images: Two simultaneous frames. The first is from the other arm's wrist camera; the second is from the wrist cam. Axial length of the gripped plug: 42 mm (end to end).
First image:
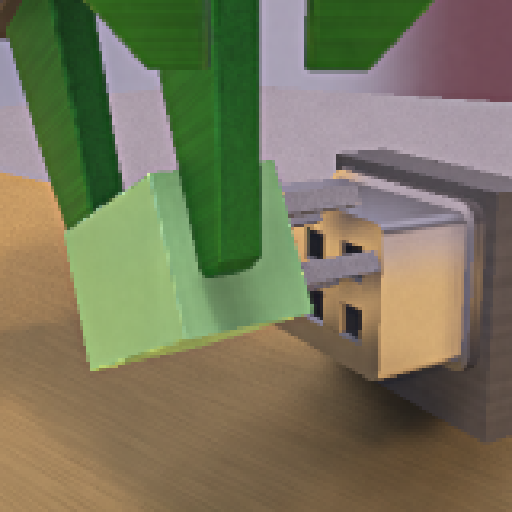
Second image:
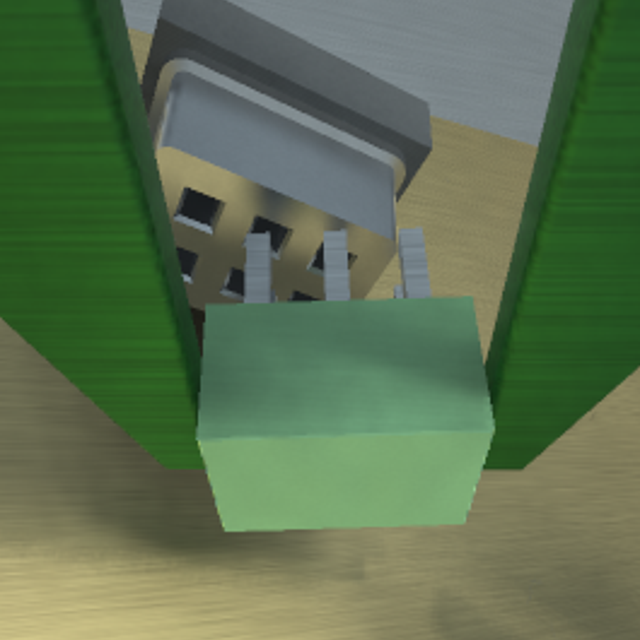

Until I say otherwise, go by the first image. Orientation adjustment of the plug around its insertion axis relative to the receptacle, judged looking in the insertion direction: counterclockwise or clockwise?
clockwise
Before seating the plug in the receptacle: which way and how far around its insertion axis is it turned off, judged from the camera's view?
counterclockwise 26.4°
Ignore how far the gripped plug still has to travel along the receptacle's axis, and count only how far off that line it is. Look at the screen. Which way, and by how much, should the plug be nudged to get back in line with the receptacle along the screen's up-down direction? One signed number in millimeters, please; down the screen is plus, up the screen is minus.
+5.6 mm
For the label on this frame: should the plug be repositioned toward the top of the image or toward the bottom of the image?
Bottom
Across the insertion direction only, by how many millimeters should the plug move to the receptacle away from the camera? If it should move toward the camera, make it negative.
+13.5 mm
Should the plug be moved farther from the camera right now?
Yes
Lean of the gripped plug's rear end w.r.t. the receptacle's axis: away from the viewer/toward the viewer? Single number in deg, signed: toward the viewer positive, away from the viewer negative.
3.0
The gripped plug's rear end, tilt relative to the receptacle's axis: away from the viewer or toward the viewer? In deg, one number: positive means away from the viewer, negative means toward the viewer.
-3.0
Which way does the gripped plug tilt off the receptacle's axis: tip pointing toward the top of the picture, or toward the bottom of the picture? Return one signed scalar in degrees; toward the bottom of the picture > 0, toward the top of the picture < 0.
-1.2
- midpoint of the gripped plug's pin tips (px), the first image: (323, 244)
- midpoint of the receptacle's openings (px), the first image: (314, 275)
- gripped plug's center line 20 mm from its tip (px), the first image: (233, 260)
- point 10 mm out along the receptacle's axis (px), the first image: (272, 282)
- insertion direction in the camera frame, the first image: [0.87, -0.06, 0.50]
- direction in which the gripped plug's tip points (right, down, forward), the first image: [0.84, -0.07, 0.54]
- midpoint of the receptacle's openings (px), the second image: (255, 263)
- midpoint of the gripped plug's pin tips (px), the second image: (334, 268)
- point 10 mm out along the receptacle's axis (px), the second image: (250, 304)
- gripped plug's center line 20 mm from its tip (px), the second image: (339, 361)
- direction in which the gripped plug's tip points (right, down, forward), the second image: [-0.03, -0.87, 0.48]
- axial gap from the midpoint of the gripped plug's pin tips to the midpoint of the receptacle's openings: 5.8 mm
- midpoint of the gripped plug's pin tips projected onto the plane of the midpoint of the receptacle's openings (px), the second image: (335, 245)
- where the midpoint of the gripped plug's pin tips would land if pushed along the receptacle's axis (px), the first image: (348, 240)
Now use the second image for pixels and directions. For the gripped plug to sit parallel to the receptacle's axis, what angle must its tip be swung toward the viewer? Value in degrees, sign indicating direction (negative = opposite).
-1.3
